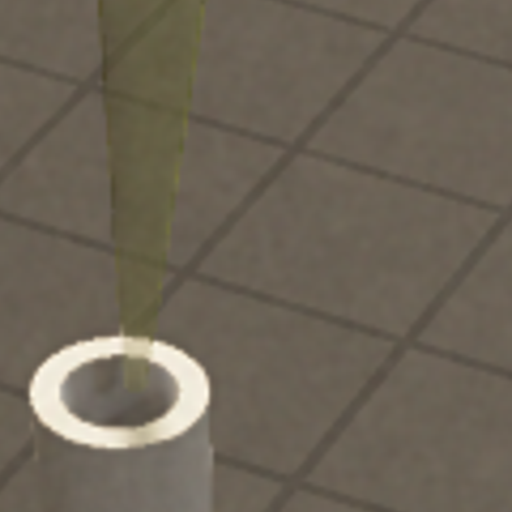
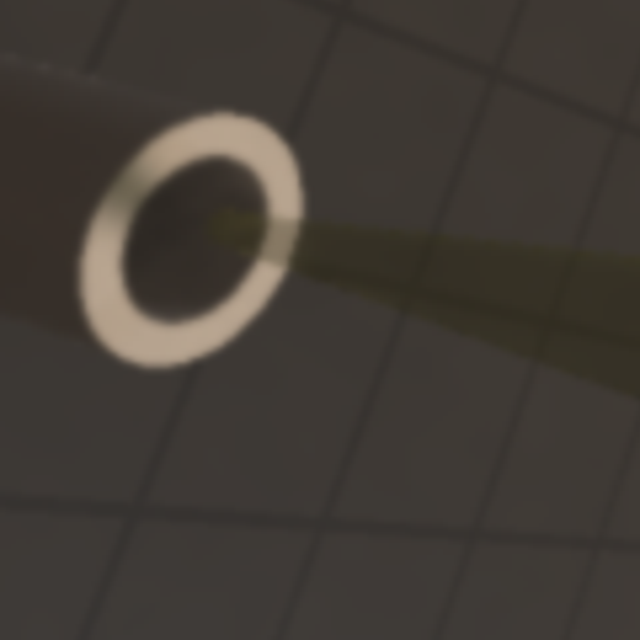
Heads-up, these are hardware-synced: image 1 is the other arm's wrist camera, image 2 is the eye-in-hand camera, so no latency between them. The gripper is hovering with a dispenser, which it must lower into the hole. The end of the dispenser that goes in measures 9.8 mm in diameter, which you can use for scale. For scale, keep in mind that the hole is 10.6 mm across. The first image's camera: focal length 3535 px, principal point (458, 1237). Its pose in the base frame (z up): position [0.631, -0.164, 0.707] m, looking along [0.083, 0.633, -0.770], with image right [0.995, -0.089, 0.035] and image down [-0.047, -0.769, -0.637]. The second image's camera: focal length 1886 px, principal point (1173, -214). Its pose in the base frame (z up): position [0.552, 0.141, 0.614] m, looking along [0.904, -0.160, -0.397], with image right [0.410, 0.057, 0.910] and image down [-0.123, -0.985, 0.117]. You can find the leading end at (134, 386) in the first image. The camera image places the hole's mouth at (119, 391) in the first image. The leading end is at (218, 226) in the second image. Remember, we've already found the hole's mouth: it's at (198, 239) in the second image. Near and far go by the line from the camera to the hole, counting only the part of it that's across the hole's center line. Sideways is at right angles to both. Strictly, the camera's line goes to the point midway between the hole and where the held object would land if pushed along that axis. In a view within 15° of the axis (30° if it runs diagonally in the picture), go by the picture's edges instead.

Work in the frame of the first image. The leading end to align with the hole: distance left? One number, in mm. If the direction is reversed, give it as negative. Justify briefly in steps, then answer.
Leading end at (134, 386), hole at (119, 391)
Gap along the axis ≈ 0.2 mm
Pushed straight in, it lands at (135, 388)
Its miss has a component of 15.3 px right
Scale that way ≈ 11.47 px/mm
Offset = 15.3 / 11.47 = 1.3 mm
Final answer: 1.3
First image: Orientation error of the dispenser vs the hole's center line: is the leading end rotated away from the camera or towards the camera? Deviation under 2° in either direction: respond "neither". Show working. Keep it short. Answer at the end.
If it were straight, the dispenser would be seen about 53° from end-on
It's seen about 54° from end-on
Its tail end leans 54 - 53 = 1° away from the camera, so its leading end points towards the camera
Final answer: neither
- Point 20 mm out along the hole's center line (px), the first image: (110, 193)
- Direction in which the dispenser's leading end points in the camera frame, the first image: [-0.11, 0.64, 0.76]
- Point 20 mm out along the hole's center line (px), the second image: (440, 311)
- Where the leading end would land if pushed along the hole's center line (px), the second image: (216, 225)
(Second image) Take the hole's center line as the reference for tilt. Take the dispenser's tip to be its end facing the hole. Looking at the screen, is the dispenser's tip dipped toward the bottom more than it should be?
Yes
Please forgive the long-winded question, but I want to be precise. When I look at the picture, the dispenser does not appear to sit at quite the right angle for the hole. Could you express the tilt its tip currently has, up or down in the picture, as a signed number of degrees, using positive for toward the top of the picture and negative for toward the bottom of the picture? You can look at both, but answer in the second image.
-2°
